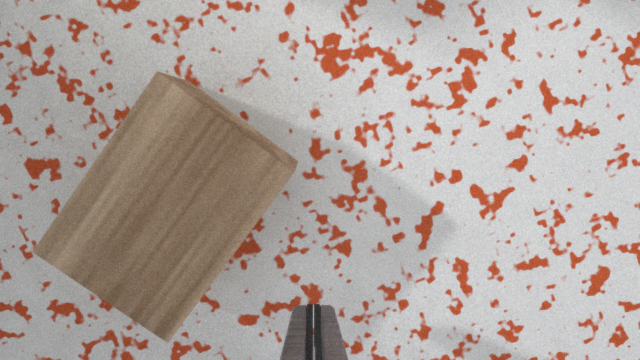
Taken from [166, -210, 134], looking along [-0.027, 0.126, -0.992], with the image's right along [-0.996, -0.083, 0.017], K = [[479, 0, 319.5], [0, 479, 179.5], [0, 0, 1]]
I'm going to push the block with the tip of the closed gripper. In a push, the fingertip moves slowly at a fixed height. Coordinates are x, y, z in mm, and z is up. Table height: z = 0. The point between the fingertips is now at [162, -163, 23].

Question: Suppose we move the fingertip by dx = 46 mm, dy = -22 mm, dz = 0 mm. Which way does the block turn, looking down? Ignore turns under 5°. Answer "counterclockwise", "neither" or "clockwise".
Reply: clockwise
